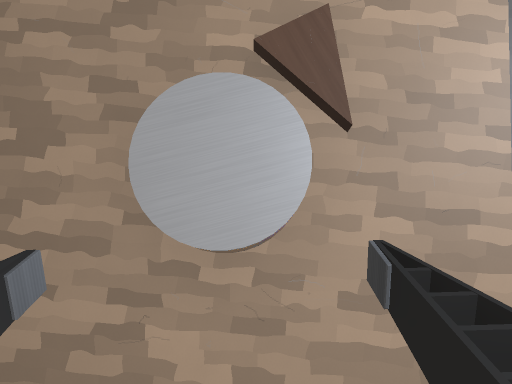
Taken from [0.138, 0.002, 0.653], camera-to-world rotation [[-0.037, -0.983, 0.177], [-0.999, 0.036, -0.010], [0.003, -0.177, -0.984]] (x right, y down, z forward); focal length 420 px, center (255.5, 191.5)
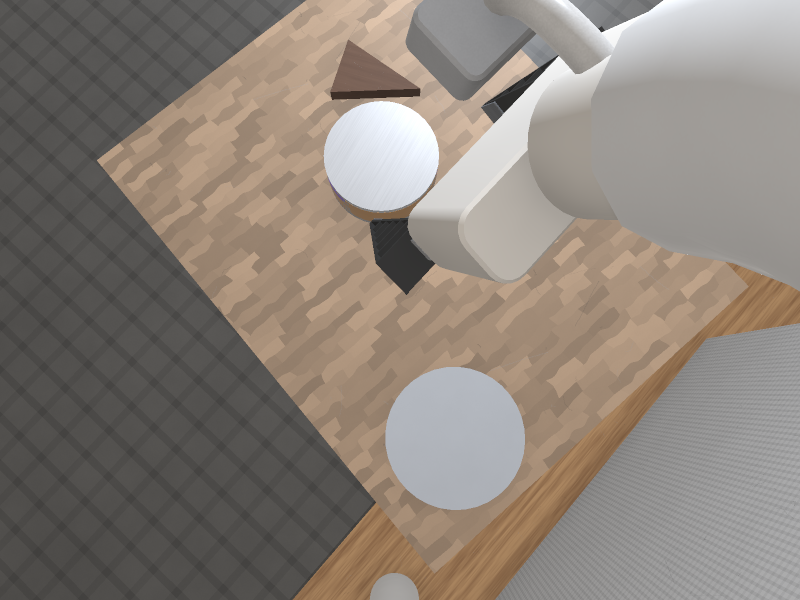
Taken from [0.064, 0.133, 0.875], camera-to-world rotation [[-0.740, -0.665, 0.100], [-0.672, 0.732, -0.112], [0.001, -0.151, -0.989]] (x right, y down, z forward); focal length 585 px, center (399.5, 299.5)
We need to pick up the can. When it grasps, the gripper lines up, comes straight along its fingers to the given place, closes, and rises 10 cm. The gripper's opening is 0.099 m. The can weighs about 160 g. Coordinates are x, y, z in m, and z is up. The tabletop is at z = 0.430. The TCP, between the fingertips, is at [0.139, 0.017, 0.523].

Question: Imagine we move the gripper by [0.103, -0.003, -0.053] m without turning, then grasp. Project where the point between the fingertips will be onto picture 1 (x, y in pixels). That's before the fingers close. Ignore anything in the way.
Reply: [221, 44]

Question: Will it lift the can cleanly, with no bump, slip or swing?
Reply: No.

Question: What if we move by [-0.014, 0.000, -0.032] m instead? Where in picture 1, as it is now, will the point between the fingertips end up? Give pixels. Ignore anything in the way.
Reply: [216, 303]

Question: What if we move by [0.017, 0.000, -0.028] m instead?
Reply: [213, 220]
